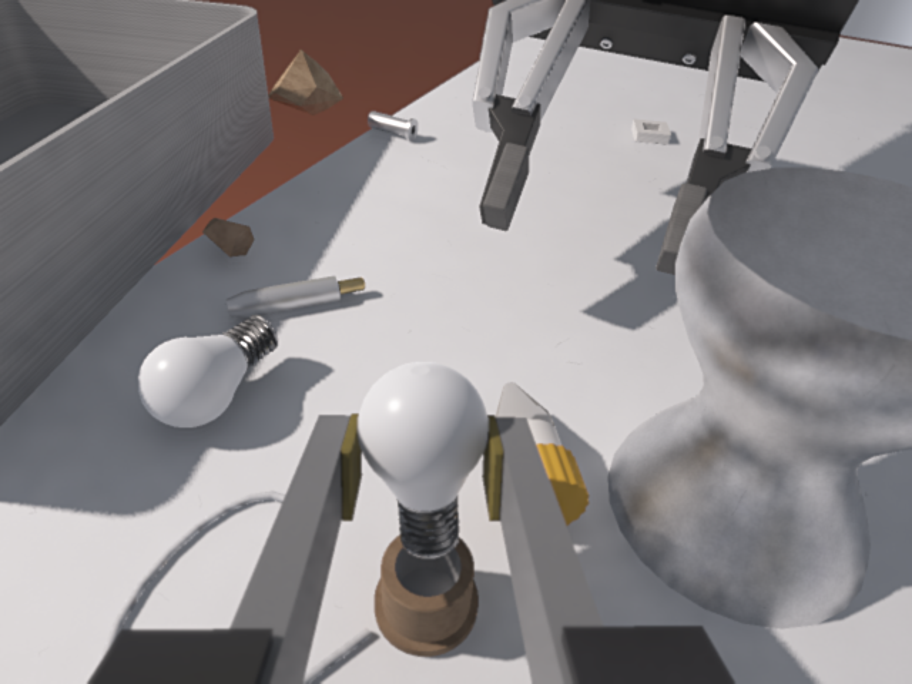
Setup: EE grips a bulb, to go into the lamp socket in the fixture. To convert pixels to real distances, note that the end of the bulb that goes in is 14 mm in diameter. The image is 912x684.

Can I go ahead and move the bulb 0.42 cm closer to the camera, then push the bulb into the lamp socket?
No. Swing the bulb's back end 4.5° right and 14.2° closer to the camera, pivoting on its leading end. Then make that move, and slide it straight in.
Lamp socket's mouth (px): x=427, y=565
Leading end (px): x=430, y=537
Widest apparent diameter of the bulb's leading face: 58 px
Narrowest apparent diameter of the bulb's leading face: 41 px
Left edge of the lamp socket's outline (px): x=394, y=564
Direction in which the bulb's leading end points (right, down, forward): [0.02, 0.90, 0.44]
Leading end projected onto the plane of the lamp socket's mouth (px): x=429, y=549
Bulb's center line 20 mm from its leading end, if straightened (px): x=432, y=484
